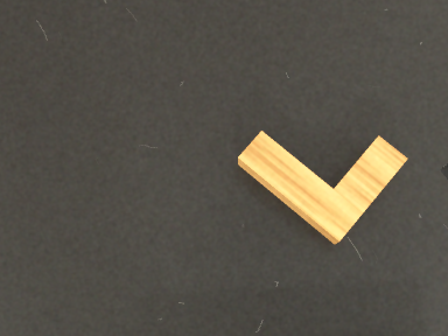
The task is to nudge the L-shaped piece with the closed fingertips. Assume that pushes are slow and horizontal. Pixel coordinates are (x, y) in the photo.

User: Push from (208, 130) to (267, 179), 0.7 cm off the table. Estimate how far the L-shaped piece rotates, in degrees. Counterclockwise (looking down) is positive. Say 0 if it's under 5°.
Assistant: 12
